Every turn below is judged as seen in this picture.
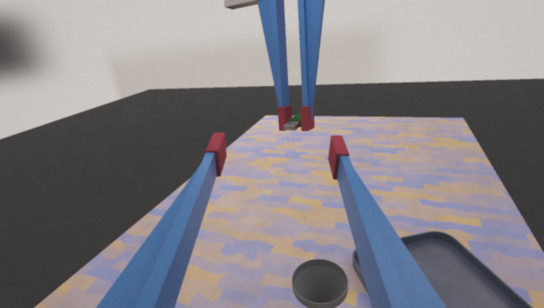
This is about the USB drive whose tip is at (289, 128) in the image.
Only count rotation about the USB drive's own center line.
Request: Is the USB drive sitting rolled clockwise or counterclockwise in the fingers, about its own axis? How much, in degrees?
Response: 0°
